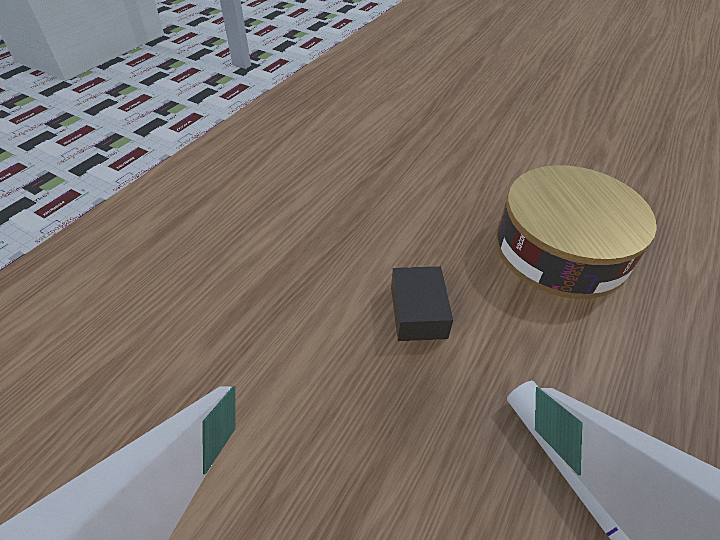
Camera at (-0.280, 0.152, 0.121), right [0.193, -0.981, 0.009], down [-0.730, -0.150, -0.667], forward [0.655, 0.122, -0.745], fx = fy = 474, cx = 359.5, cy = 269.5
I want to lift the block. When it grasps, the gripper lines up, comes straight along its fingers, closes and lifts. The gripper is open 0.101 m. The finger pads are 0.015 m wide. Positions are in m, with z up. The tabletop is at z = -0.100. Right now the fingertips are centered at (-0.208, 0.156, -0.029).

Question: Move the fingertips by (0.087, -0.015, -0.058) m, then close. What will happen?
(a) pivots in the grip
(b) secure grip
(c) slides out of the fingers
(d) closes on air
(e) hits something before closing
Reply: b

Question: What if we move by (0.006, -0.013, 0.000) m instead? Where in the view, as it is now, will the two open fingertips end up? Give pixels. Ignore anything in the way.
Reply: (279, 398) and (574, 399)

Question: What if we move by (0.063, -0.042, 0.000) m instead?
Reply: (387, 284) and (630, 286)

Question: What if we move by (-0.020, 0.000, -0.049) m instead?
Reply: (240, 511) and (501, 511)

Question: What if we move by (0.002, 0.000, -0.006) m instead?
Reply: (240, 408) and (530, 409)

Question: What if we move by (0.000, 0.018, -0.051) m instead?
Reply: (216, 453) and (456, 454)

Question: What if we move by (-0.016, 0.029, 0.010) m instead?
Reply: (121, 423) and (450, 425)

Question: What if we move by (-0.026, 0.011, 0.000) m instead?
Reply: (171, 479) and (503, 480)

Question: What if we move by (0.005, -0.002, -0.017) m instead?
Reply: (254, 416) and (527, 417)
